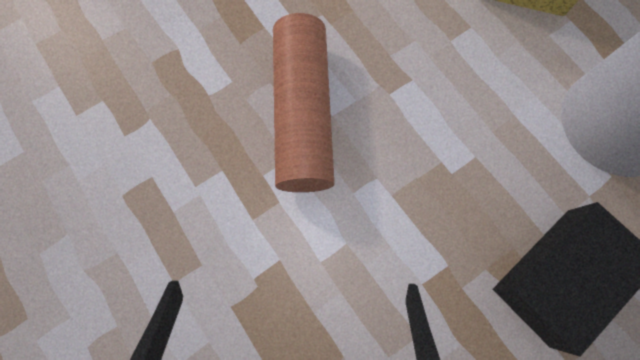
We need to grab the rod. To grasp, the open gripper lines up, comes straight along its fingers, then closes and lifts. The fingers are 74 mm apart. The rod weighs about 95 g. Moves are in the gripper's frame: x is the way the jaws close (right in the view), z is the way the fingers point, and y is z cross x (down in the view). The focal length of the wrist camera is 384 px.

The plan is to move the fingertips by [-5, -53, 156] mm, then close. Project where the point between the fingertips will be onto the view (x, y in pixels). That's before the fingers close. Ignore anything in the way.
[300, 11]

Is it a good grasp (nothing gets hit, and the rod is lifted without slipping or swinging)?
No
